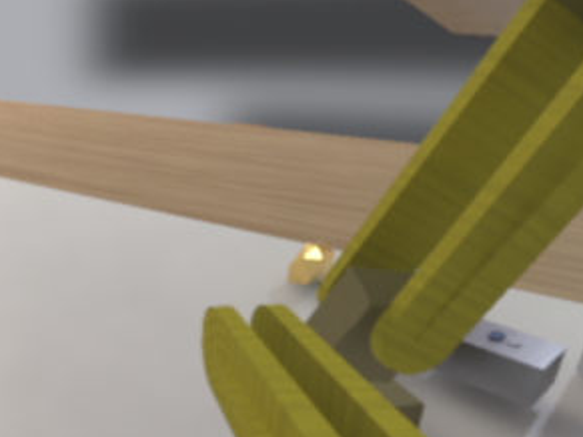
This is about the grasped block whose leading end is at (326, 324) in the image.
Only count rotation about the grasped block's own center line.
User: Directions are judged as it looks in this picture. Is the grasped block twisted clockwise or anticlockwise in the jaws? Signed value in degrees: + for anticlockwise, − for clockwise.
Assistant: -23
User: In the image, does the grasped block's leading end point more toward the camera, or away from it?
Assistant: toward
